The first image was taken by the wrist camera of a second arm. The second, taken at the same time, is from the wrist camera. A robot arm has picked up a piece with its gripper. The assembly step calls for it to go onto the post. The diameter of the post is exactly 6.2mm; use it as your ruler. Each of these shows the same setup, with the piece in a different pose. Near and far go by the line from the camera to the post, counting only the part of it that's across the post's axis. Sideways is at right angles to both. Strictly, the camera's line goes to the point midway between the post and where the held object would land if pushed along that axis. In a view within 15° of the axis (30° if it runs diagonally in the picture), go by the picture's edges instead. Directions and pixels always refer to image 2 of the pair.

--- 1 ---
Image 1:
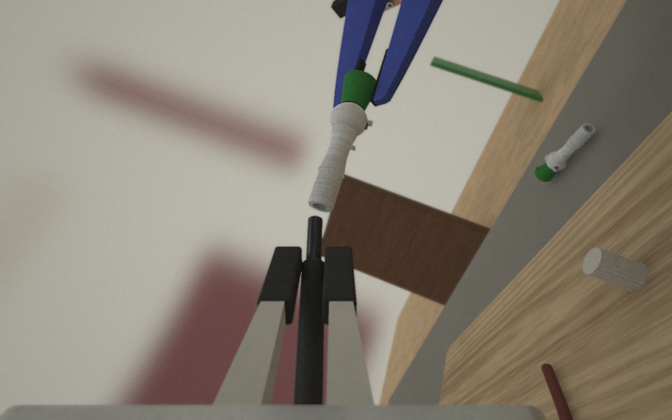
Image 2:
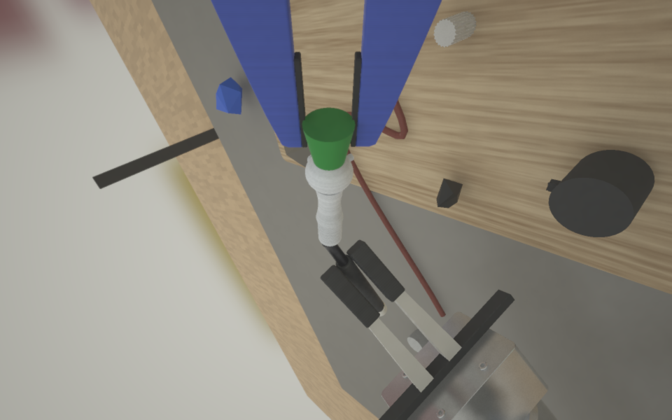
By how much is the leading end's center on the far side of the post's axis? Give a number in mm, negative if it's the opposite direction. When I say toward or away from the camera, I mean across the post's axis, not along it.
-2.4
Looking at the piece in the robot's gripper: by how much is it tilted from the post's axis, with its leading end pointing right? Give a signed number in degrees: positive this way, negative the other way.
-18
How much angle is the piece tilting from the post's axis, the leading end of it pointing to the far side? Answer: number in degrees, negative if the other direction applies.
14
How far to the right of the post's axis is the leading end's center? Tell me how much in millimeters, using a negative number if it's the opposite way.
2.3
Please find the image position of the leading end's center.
x=330, y=236

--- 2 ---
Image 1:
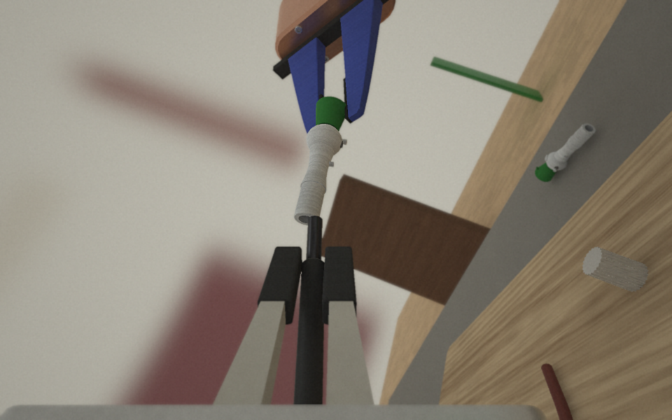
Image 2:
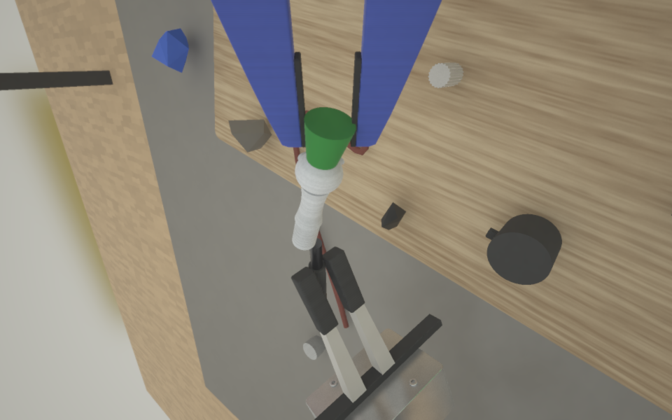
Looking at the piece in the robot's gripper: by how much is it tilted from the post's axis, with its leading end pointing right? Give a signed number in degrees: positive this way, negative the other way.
-11
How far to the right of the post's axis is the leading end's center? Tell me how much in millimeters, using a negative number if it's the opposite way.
-5.2
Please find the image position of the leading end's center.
x=303, y=240
